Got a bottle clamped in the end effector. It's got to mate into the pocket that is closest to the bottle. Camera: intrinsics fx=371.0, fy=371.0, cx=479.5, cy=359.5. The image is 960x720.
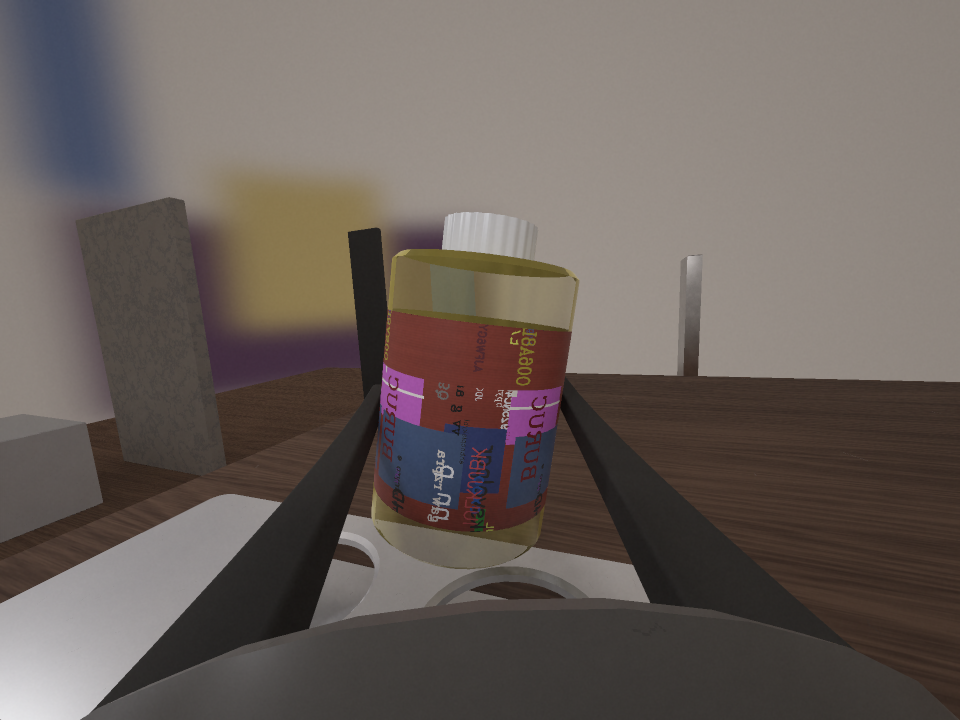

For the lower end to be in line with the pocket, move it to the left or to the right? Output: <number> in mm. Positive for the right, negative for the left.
+15.1

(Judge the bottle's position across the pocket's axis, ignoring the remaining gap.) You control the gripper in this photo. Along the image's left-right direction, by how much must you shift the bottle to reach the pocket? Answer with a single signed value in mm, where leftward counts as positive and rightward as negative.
-15.1 mm

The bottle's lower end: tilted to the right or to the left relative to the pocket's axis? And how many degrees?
left, 10°

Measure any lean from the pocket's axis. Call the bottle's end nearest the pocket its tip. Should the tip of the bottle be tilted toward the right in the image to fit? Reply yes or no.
yes

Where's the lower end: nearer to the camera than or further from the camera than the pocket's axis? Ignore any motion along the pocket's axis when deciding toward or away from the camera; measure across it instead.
further

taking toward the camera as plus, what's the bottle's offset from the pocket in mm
-17.8 mm

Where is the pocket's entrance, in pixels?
x=510, y=639

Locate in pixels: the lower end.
x=457, y=514

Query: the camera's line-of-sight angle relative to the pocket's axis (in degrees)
44°

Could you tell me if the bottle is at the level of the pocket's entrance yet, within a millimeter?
no

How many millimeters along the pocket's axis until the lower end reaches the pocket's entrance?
31.5 mm

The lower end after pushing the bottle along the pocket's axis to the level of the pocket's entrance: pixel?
x=462, y=597

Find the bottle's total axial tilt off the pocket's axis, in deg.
10°
